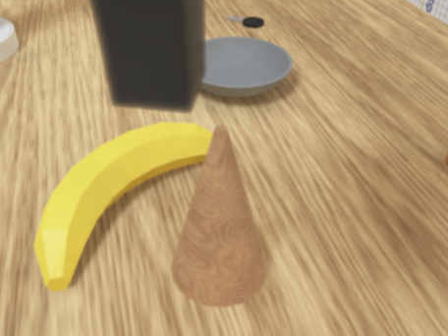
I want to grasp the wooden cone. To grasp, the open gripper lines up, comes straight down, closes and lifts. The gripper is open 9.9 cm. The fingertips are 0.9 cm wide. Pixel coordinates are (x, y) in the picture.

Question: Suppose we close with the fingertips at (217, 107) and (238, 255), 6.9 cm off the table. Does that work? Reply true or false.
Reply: true
